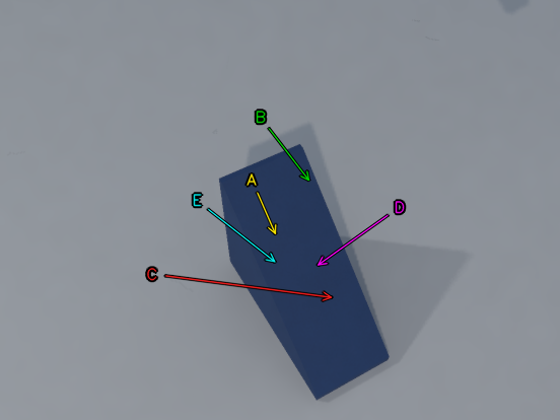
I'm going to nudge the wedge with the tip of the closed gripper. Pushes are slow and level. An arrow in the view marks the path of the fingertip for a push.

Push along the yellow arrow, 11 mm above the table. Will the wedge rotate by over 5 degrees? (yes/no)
no
